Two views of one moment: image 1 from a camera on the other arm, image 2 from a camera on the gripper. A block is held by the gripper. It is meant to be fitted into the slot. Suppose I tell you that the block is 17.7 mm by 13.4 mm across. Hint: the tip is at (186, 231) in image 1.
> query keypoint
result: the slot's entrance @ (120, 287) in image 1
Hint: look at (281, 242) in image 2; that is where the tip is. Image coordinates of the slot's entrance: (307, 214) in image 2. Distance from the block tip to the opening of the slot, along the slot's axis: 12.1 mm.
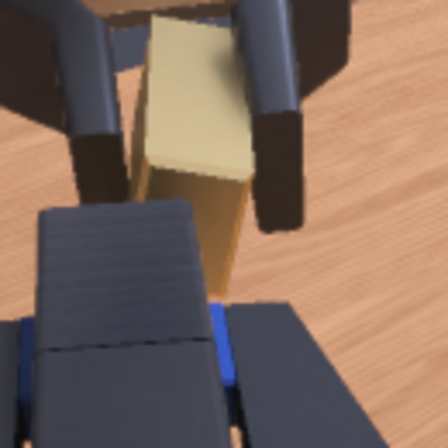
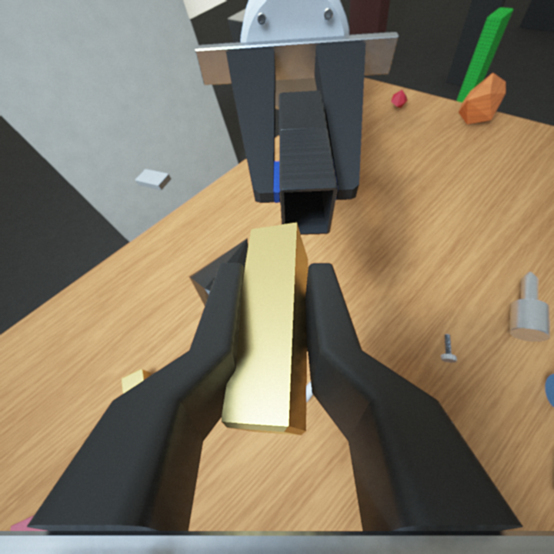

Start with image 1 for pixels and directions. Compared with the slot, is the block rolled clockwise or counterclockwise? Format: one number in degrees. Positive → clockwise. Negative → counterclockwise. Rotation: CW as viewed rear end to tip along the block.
-13
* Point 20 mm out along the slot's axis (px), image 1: (114, 211)
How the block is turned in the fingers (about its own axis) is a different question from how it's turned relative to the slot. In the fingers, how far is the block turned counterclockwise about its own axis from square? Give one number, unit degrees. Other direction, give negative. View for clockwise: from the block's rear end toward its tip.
16
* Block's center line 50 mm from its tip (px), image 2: (267, 427)
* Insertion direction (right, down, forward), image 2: [0.00, -0.85, 0.52]
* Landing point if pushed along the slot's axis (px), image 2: (281, 214)
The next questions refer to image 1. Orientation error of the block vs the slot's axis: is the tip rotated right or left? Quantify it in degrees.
Left, 4°
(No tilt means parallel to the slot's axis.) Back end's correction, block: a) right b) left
b
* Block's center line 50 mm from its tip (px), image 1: (185, 79)
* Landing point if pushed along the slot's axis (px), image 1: (193, 278)
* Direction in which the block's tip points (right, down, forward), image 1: [-0.02, 0.54, -0.84]
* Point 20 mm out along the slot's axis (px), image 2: (311, 264)
